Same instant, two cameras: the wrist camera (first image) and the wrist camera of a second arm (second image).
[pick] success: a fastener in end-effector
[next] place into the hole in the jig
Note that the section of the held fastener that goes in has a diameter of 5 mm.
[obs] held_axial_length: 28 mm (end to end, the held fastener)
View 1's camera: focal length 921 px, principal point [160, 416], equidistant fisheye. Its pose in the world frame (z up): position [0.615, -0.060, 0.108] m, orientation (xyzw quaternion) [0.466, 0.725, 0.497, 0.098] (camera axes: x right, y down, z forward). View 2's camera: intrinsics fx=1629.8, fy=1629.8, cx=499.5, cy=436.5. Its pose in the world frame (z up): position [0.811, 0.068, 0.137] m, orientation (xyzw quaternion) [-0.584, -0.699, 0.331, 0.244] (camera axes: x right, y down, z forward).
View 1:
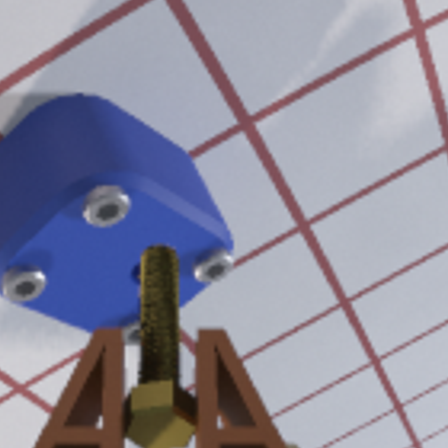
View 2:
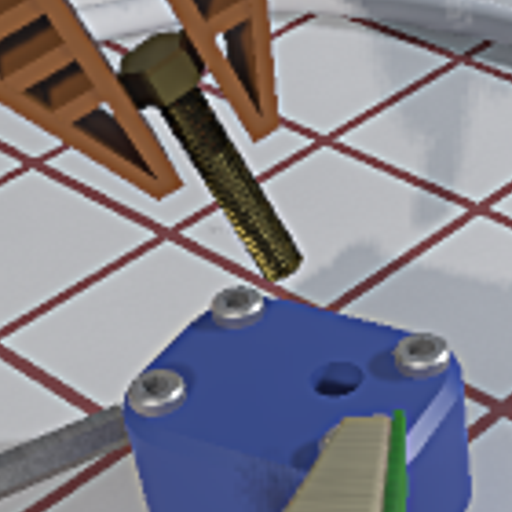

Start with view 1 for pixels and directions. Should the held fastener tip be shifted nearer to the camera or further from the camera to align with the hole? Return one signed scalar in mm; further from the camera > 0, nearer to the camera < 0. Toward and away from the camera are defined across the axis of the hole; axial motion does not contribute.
11.6
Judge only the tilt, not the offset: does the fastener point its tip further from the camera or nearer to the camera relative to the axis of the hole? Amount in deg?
further, 12°
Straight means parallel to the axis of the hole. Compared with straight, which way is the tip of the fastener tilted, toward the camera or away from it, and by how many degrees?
Away from the camera, 12°
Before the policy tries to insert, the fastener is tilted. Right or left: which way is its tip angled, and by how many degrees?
Right, 16 degrees
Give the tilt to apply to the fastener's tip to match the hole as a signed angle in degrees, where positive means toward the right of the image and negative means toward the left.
-16°
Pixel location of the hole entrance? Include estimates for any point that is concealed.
[149, 271]
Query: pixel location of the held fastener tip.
[159, 257]
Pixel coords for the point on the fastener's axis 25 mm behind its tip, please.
[159, 409]
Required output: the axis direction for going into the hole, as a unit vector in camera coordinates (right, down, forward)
[-0.32, -0.81, 0.49]
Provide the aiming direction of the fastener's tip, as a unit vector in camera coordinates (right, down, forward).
[0.00, -0.78, 0.62]
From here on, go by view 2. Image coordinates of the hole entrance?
[336, 378]
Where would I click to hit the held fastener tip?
[284, 267]
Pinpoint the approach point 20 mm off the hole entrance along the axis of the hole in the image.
[313, 222]
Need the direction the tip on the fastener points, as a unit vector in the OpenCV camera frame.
[0.39, 0.69, 0.62]
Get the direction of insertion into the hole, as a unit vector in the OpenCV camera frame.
[0.05, 0.75, 0.66]
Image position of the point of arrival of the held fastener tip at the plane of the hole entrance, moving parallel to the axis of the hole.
[293, 322]
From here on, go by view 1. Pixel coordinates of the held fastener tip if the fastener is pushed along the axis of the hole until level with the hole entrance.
[141, 217]
